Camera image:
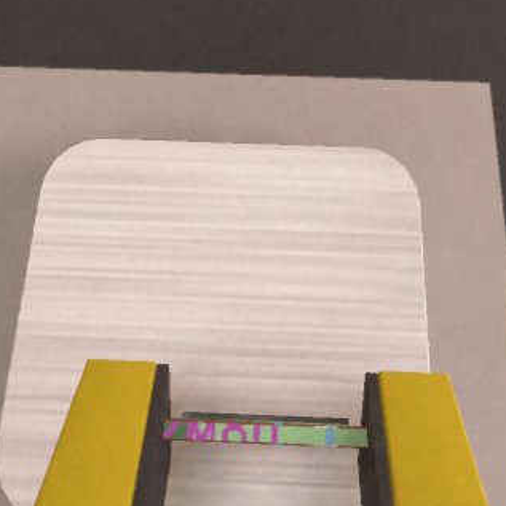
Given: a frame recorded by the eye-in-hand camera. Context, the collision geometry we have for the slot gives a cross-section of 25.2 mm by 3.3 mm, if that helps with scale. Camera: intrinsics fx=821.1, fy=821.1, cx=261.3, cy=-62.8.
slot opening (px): (265, 427)
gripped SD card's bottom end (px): (265, 429)
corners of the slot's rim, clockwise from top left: (182, 411), (348, 418), (349, 444), (180, 437)
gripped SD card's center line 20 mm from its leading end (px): (265, 431)
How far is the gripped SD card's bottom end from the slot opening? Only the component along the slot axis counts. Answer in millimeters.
Can't tell exactly from nearly end-on: probably 0 to 8 mm. A look from the side would help.
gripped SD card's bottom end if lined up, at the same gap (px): (265, 427)
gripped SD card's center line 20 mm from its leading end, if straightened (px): (265, 431)
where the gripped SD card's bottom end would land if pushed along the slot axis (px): (265, 429)
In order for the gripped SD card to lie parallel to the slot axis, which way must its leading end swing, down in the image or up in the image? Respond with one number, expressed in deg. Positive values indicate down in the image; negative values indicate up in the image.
0.0
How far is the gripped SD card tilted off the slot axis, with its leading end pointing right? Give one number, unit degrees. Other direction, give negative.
0.0
